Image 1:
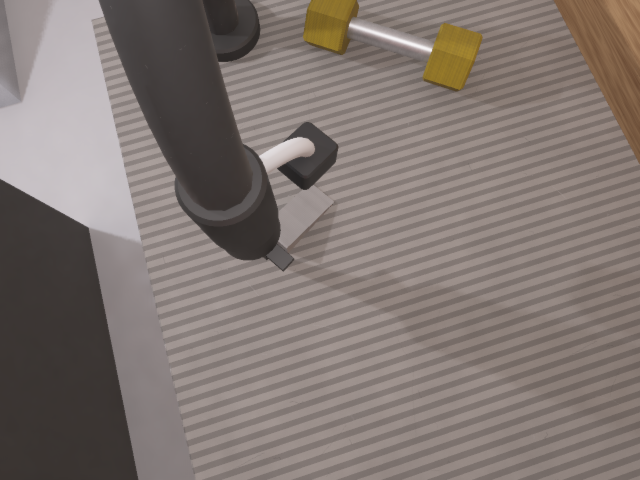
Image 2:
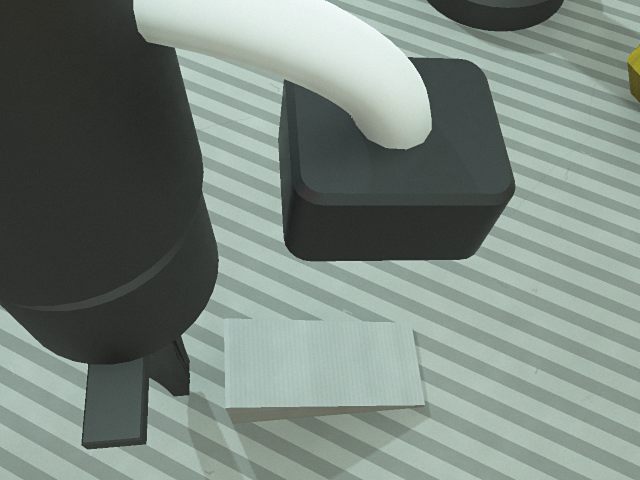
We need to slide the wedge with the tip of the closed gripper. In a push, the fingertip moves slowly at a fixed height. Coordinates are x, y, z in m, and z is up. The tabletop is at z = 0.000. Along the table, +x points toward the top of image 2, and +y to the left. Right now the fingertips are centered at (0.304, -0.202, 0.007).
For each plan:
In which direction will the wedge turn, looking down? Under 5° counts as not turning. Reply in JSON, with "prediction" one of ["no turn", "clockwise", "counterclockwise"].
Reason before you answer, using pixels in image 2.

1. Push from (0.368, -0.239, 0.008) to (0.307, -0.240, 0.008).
Center of mass: (300, 368)
Path: (277, 240) to (275, 370)
Looking along the push, its line passes 0.010 m right of the center of mass.
Pushing on the right turns it counterclockwise.
Answer: {"prediction": "counterclockwise"}
